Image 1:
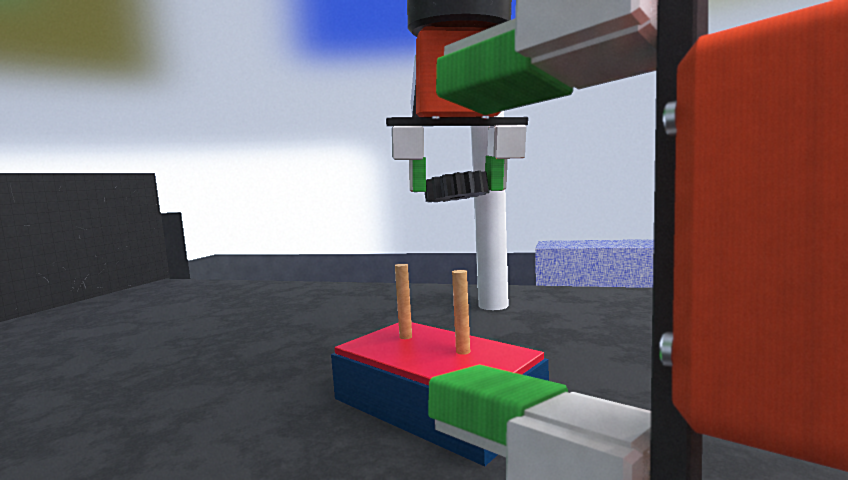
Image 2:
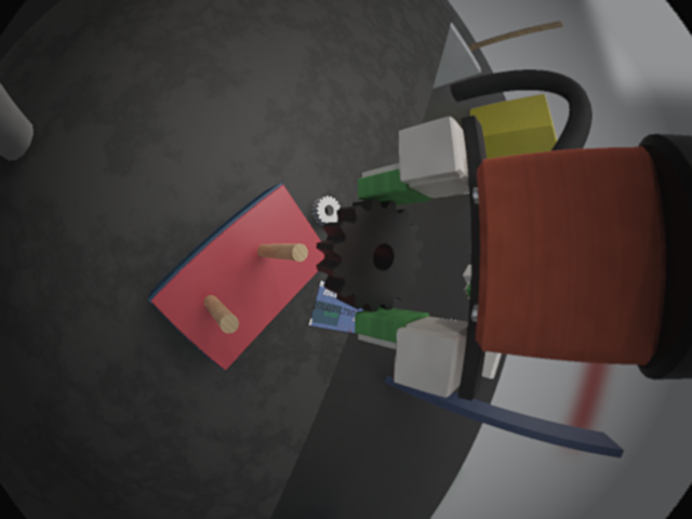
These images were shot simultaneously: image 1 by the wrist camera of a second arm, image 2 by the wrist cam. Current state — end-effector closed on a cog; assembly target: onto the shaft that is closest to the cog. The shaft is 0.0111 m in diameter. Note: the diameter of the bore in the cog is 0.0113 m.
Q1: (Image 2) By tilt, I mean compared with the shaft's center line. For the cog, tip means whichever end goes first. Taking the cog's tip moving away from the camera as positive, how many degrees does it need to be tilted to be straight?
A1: -8°
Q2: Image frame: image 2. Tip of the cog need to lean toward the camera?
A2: Yes
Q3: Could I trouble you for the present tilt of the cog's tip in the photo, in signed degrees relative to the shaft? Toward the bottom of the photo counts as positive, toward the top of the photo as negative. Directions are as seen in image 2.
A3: -4°
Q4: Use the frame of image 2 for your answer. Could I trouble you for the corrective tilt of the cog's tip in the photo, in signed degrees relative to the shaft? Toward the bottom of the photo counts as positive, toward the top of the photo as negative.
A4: +4°
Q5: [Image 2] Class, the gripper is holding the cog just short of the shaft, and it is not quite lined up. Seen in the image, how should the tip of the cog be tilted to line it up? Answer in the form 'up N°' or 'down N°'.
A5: down 4°
